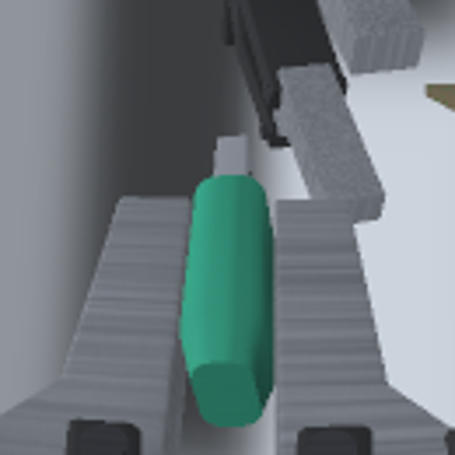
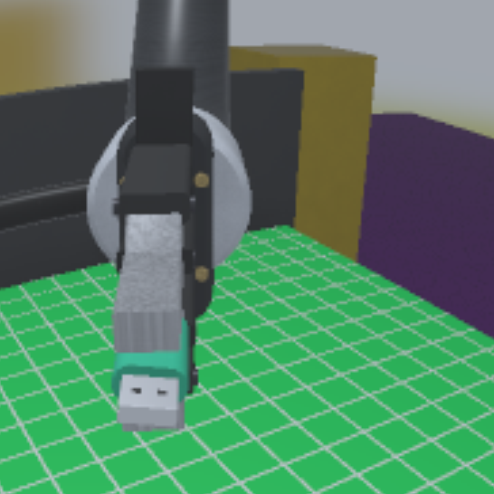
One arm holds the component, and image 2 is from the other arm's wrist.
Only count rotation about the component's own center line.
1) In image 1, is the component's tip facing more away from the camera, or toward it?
away
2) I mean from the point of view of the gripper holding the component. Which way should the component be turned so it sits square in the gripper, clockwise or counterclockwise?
clockwise
